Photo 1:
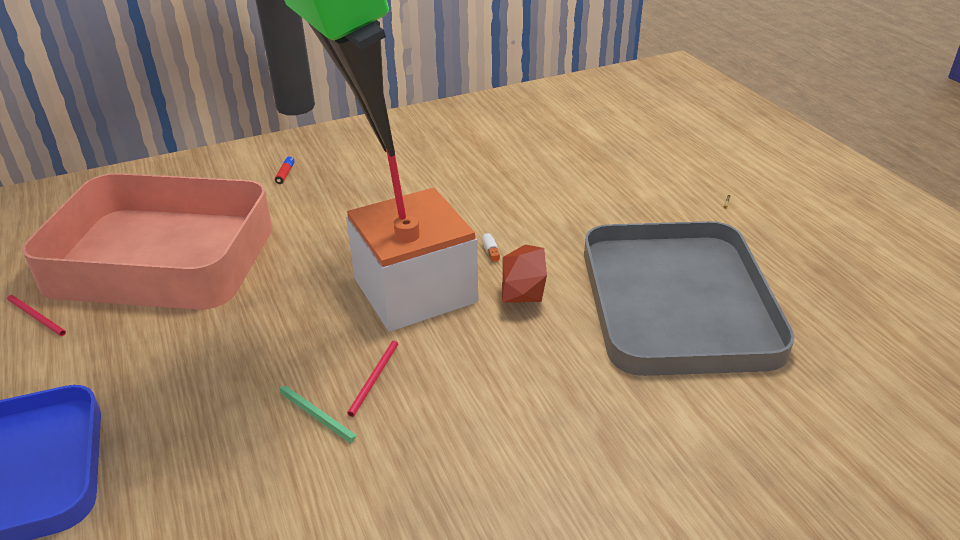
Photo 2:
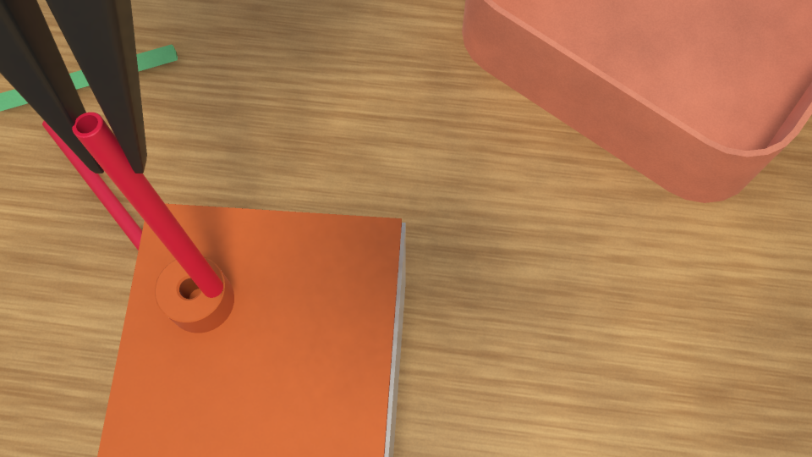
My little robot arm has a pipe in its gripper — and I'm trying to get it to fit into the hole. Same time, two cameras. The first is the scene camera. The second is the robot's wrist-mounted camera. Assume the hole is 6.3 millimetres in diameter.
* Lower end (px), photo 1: [402, 217]
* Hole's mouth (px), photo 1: [406, 221]
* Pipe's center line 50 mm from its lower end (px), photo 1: [393, 168]
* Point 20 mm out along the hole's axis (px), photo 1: [404, 200]
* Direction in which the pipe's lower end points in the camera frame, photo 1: [0.07, 0.71, 0.70]
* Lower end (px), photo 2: [213, 288]
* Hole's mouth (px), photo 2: [189, 287]
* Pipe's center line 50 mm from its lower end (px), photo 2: [148, 204]
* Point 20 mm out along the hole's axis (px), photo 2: [170, 266]
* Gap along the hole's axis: 1 mm
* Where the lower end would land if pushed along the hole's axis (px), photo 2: [213, 288]
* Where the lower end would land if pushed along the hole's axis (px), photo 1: [402, 217]
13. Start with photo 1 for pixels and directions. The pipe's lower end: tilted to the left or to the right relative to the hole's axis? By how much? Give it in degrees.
Right, 4°
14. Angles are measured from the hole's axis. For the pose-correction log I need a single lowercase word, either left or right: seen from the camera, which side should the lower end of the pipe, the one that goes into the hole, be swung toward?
left
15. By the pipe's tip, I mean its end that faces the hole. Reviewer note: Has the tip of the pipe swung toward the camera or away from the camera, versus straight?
The tip has swung 7° away from the camera.
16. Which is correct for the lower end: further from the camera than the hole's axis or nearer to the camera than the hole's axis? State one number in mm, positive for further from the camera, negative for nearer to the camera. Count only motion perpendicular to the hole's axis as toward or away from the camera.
6
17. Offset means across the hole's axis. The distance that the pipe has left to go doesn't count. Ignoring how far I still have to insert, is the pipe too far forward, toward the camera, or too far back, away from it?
It's too far back.
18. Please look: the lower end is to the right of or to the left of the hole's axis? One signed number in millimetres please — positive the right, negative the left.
-3
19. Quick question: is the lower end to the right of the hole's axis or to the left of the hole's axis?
Left
